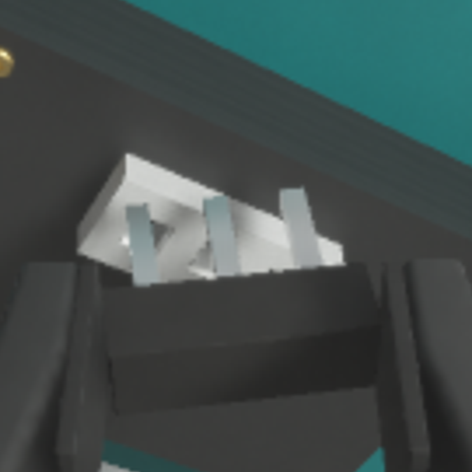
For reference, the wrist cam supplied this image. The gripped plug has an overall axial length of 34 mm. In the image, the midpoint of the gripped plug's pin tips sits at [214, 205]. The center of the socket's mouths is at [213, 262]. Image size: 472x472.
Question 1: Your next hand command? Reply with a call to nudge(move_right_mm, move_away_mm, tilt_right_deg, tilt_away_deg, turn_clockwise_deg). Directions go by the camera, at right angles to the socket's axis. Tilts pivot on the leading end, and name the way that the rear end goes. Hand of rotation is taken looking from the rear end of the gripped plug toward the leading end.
nudge(-0.7, 14.1, -5, -5, 31)
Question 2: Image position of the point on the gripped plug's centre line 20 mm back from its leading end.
[233, 299]
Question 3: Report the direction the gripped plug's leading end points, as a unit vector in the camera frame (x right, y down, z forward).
[-0.14, -0.71, 0.69]
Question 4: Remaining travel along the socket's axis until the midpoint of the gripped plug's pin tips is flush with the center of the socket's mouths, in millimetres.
3 mm
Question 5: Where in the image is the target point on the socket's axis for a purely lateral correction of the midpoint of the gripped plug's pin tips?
[213, 273]
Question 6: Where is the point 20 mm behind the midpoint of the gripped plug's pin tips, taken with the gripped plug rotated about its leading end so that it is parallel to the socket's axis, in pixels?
[219, 292]
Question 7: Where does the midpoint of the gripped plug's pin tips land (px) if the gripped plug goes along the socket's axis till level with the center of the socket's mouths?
[214, 193]
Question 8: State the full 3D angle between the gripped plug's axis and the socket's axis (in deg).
7.2
